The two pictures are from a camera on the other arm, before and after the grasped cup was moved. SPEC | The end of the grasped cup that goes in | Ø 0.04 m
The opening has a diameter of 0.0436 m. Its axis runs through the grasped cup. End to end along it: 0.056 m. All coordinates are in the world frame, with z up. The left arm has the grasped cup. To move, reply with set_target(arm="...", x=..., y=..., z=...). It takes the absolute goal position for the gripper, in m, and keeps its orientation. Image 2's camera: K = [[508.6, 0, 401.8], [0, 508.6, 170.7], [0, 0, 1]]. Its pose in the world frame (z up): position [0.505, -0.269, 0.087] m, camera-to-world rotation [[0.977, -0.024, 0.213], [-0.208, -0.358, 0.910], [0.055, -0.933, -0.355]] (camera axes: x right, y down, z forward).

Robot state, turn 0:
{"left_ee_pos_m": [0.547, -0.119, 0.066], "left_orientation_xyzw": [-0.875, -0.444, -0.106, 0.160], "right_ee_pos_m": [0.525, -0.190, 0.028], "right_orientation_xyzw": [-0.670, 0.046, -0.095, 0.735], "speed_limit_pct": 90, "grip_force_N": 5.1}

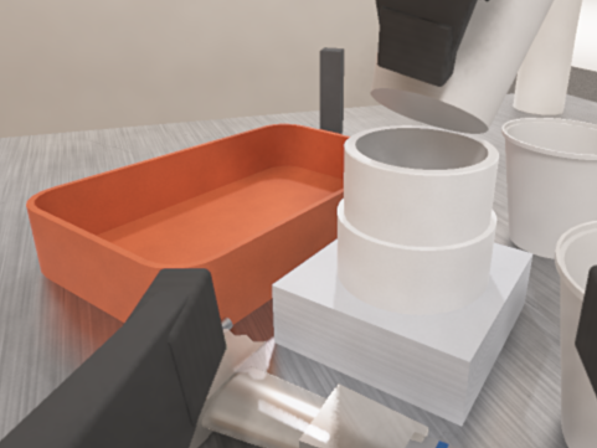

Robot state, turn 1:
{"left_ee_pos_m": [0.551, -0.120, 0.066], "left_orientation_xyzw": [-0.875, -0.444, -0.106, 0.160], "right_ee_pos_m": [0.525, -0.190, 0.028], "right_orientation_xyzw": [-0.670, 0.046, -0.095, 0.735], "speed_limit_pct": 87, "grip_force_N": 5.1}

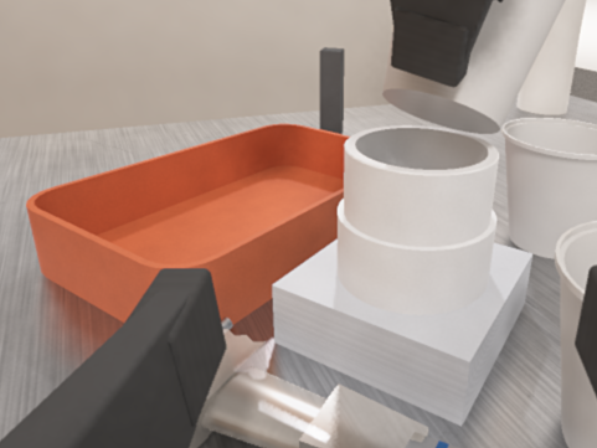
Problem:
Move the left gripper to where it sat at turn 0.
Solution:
set_target(arm="left", x=0.547, y=-0.119, z=0.066)

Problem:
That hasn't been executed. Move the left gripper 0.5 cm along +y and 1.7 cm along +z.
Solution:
set_target(arm="left", x=0.551, y=-0.115, z=0.083)
